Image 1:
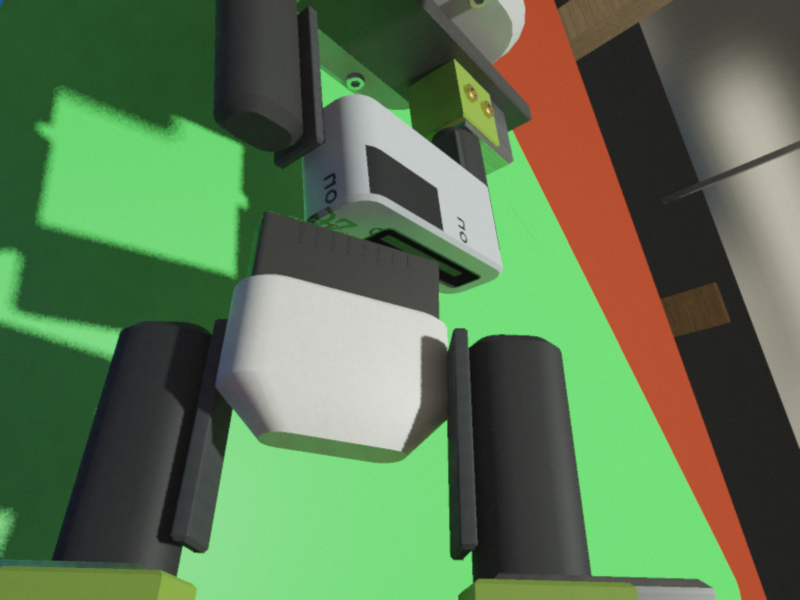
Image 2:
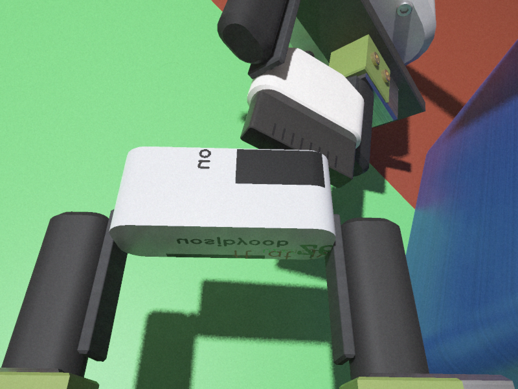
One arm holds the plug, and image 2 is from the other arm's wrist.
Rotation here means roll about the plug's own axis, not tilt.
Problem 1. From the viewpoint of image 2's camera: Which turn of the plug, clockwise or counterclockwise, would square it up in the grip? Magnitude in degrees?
23° clockwise

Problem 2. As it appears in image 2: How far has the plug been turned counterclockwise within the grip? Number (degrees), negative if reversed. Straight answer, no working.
23

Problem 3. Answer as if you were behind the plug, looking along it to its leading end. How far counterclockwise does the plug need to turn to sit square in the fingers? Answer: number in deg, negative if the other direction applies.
23

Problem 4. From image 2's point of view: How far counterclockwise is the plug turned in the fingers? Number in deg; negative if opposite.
23
